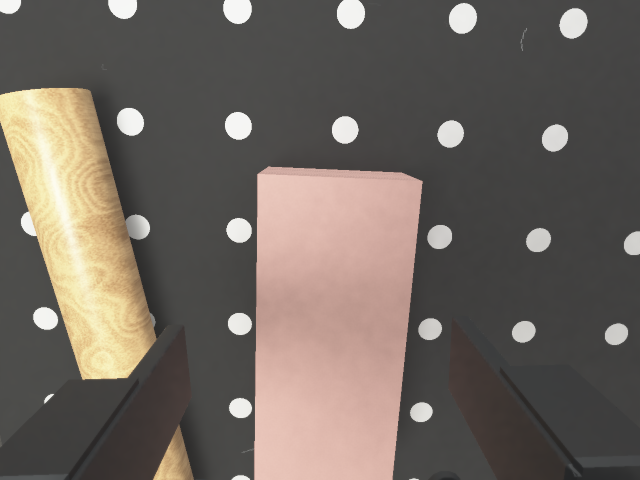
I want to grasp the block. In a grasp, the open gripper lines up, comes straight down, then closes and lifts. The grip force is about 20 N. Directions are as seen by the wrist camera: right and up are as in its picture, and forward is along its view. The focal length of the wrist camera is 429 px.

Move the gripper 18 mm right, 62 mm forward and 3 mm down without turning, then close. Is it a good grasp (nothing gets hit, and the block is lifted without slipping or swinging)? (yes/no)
no
